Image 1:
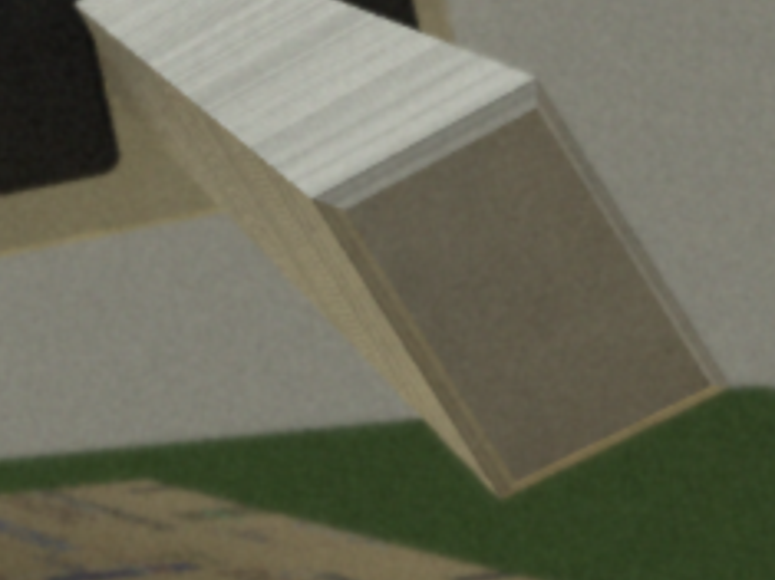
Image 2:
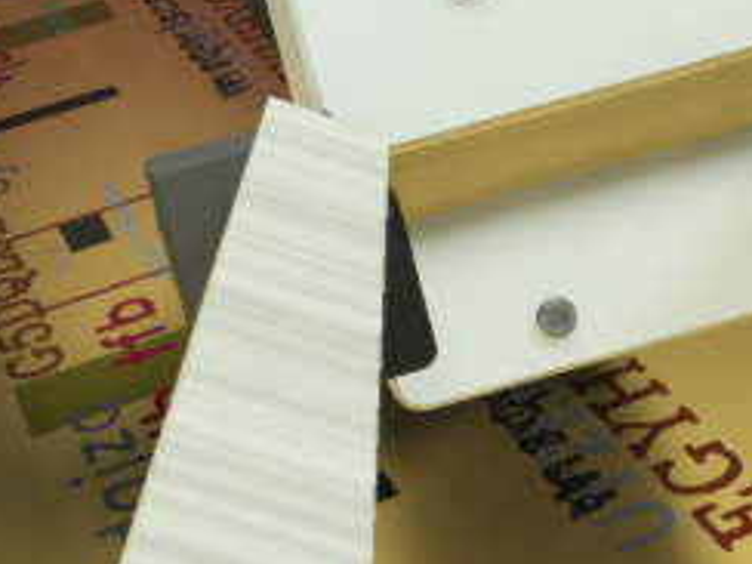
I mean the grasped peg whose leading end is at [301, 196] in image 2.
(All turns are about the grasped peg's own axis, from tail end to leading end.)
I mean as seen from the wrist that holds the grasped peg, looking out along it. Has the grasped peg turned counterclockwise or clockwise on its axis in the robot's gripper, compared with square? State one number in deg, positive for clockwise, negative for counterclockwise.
19
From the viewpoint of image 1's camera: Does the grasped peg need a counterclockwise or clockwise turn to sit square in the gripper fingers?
Clockwise
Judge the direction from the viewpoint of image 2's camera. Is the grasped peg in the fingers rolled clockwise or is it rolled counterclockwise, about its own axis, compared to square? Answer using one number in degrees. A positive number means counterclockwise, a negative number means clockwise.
-19
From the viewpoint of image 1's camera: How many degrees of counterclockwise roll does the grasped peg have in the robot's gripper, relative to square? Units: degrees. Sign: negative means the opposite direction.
19
